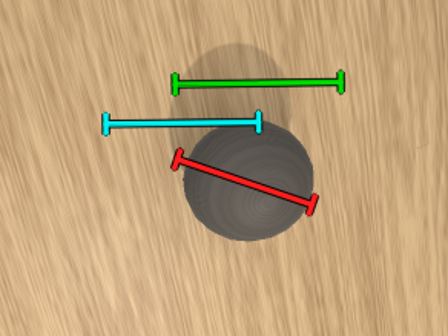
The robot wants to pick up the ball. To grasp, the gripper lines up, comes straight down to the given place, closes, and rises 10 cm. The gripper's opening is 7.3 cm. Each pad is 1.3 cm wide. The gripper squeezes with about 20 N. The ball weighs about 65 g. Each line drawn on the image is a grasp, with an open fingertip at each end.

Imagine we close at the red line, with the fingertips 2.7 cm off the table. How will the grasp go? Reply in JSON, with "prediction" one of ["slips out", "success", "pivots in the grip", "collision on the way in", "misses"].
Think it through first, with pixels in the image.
Open fingertips: (177, 159) and (312, 204)
Way in: clear.
The fingers overlap it by 3.2 cm from their tips.
Width at the pads: 5.8 cm
Once gripped, the pads press on it about 5° from head-on.
Weight: about 65 g
Center of mass: (246, 180), 0.2 cm horizontally from the middle of where it's gripped
The pads can hold that.
Answer: {"prediction": "success"}
